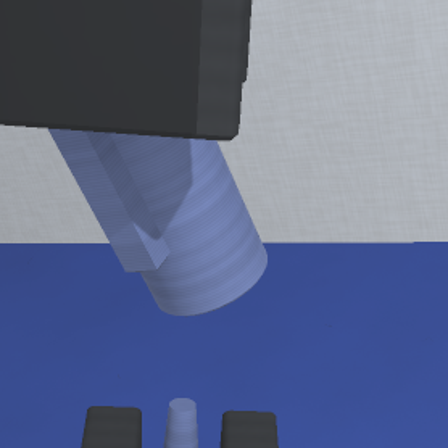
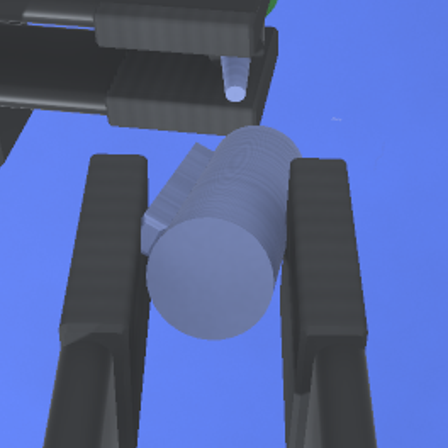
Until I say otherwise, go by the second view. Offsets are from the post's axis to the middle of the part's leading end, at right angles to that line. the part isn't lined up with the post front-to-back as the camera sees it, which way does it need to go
forward, toward the camera
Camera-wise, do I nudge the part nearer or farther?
nearer
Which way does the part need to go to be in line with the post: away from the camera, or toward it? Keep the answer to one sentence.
It needs to go toward the camera.
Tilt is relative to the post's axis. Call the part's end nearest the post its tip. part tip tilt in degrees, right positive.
8
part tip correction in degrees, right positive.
-8
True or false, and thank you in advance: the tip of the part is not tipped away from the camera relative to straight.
False
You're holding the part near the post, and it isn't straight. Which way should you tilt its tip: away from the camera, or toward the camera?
toward
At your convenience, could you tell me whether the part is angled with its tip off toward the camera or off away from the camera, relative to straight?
Away
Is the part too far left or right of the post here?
right
